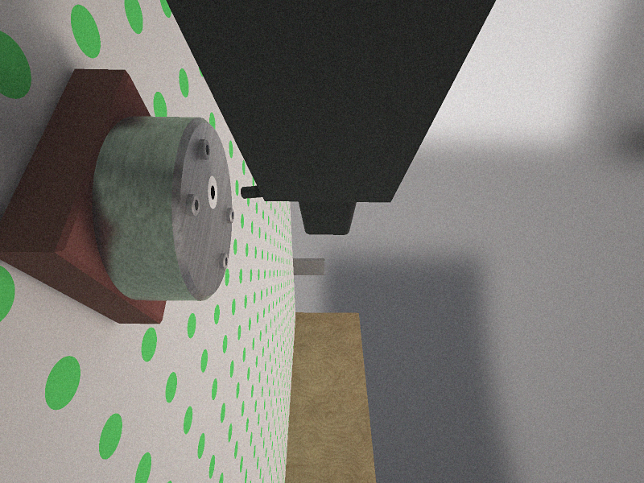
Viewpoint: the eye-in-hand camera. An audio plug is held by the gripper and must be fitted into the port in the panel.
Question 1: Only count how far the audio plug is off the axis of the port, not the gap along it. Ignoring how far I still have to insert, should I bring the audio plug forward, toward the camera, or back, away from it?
I should bring it back.
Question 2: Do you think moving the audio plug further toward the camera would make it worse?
Yes
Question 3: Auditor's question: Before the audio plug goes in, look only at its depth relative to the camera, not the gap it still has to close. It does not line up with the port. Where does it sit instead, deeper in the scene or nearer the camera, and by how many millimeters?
Nearer the camera, 2 mm
